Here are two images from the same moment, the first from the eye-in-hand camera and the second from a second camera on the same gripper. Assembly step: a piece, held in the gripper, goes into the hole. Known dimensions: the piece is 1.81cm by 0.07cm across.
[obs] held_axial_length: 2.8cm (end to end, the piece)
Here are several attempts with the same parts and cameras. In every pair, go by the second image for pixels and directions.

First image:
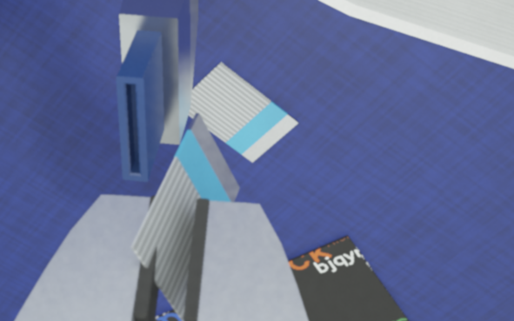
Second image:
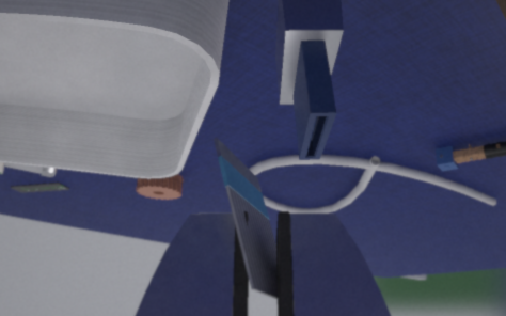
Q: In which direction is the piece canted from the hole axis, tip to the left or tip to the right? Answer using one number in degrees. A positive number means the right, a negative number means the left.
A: -12
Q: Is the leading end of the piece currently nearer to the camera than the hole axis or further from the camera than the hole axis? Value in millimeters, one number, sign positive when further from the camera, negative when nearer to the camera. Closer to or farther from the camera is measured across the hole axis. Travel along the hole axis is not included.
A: -1.1
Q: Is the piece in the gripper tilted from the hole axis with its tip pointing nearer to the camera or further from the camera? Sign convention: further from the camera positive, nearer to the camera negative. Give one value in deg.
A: 11
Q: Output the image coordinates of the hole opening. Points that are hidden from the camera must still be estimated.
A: [315, 139]
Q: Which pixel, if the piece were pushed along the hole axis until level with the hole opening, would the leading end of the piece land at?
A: [236, 142]

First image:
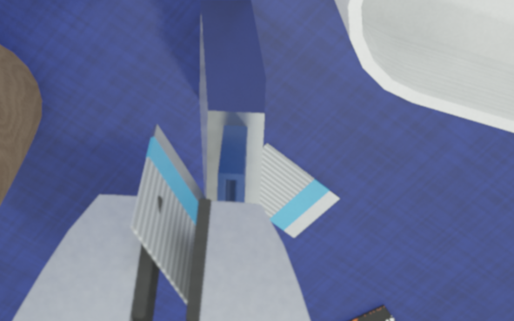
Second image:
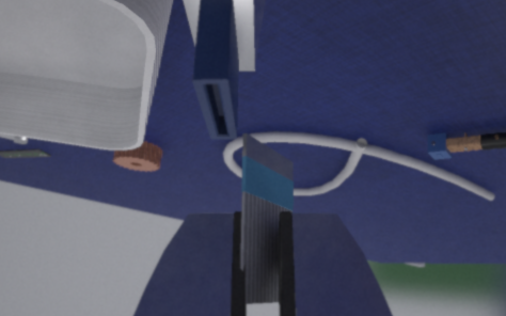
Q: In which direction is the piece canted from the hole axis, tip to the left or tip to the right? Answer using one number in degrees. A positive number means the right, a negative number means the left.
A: 1
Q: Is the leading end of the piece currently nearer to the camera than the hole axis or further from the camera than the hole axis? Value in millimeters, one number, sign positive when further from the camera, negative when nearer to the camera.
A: 12.8
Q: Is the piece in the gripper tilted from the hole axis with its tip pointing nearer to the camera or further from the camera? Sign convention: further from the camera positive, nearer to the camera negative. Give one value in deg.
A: 0
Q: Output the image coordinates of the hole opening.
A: [218, 114]
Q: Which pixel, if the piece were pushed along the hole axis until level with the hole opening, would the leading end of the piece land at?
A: [270, 143]
